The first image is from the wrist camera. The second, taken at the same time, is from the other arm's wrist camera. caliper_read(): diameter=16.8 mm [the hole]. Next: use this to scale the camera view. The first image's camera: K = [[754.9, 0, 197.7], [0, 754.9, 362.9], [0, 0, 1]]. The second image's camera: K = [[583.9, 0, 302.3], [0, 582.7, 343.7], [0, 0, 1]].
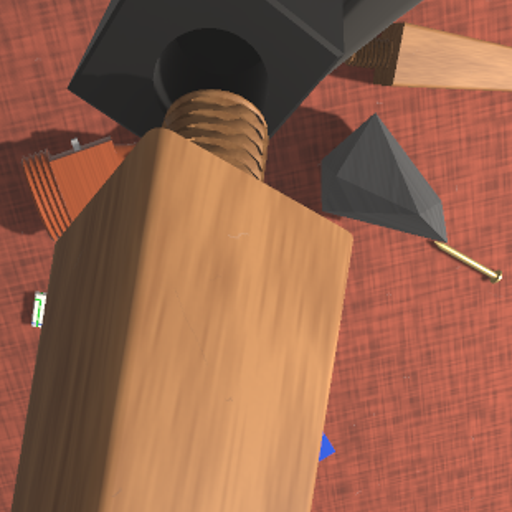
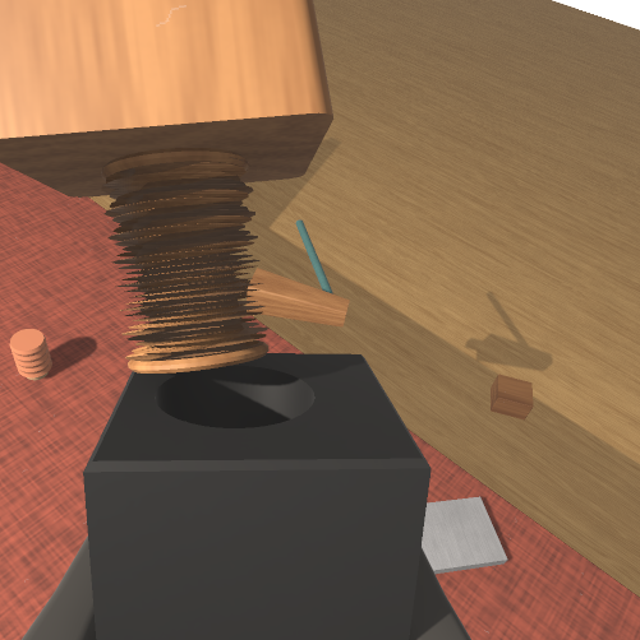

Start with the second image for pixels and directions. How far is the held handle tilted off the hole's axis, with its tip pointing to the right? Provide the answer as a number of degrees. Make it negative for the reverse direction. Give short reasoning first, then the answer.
Tip at (200, 361)
30 mm back along its center line: (165, 80)
If it were straight, that would be at (198, 64)
The difference has a component of 37.3 px to the left
At about 10.23 px/mm, that's 37.3 / 10.23 = 3.6 mm
Its tail end leans asin(3.6 / 30) = 7° that way, so its tip points to the right
Answer: 7

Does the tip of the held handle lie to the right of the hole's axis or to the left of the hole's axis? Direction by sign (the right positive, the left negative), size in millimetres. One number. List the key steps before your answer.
Tip at (200, 361), hole at (236, 393)
Gap along the axis ≈ 2.1 mm
Pushed straight in, it lands at (200, 379)
Its miss has a component of 35.3 px to the left
Scale that way ≈ 9.27 px/mm
Offset = 35.3 / 9.27 = 3.8 mm
Answer: -3.8

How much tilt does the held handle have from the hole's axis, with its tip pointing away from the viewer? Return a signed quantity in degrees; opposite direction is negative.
-13

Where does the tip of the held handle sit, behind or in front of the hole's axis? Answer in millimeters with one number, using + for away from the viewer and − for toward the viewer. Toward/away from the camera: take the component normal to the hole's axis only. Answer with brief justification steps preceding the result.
The second image: tip at (200, 361), hole at (236, 393)
The first image: tip at (215, 129), hole at (210, 86)
Let g be the gap along the axis, d the offset away from the second image's camera, and s the offset to the right in the second image
s ≈ -3.8 mm
In the second image it looks 3.5 mm out along the axis: 0.92 g + 0.39 d + 0.01 s = 3.5
In the first image it looks 5.6 mm out along the axis: 0.45 g + 0.83 d - 0.32 s = 5.6
Solving: g = 2.1 mm, d = 4.2 mm
Answer: 4.2
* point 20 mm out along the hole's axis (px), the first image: (194, 161)
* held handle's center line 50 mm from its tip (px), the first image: (165, 440)
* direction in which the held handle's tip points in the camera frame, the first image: [0.13, -0.87, 0.48]
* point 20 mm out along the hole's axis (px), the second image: (238, 200)
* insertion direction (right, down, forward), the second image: [-0.05, 0.95, 0.31]
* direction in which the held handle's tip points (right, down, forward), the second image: [0.10, 0.99, 0.11]
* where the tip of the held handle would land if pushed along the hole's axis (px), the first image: (217, 122)
